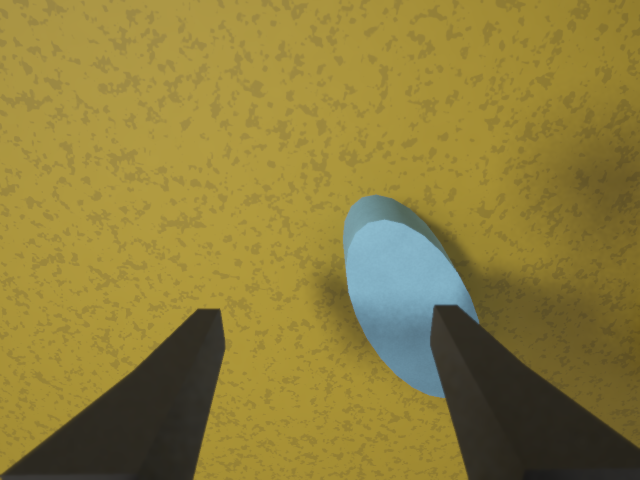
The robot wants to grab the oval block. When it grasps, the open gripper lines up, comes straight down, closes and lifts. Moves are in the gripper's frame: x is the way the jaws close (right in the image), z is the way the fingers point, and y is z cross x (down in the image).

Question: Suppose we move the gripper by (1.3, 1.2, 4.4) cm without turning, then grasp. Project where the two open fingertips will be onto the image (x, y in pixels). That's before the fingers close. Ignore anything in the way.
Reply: (281, 283) and (435, 281)

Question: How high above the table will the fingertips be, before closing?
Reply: 1.8 cm

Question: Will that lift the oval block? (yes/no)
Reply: no
